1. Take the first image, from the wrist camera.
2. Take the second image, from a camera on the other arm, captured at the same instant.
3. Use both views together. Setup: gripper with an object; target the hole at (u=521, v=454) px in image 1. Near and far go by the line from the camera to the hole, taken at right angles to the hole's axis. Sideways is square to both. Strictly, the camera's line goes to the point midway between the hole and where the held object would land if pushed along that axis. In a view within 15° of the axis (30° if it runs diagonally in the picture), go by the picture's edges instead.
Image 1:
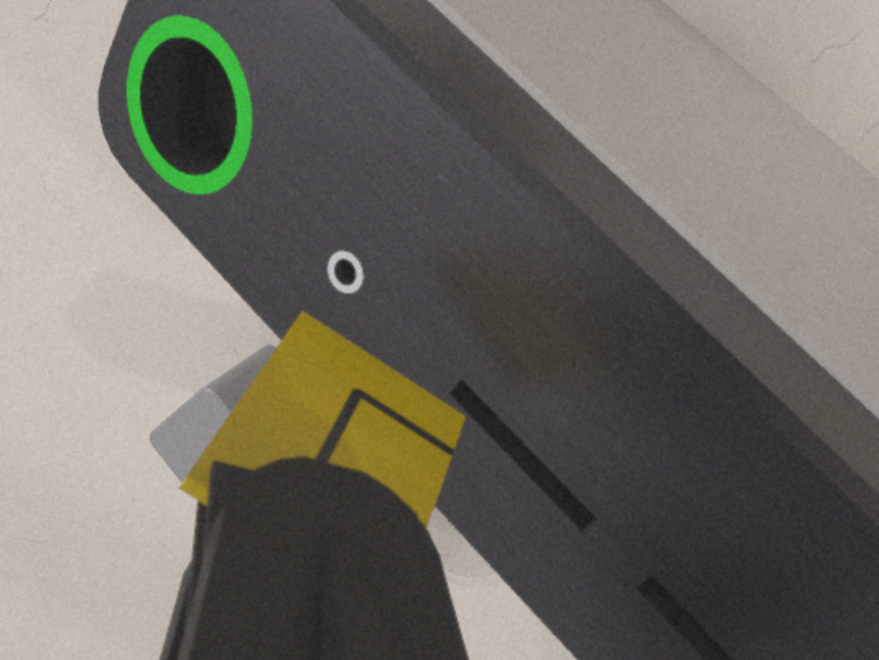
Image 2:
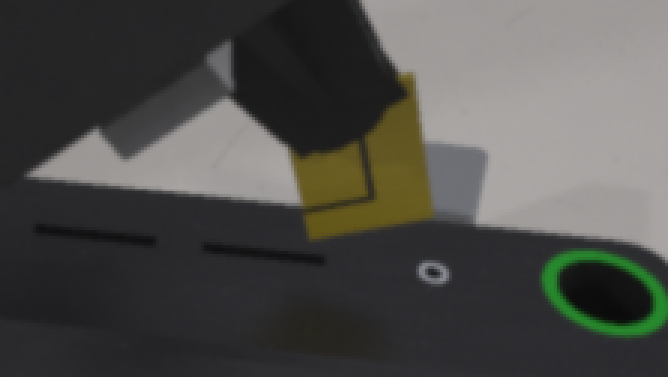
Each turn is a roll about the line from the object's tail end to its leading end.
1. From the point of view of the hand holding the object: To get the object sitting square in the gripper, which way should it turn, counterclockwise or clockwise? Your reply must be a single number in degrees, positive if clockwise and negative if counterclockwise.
-1.2
